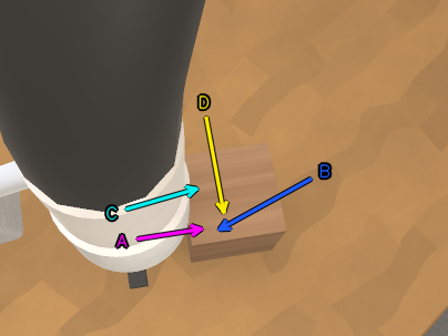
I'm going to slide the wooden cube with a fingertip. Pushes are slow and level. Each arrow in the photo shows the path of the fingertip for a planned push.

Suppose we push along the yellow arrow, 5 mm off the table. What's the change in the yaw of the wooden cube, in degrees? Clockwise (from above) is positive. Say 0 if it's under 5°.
0
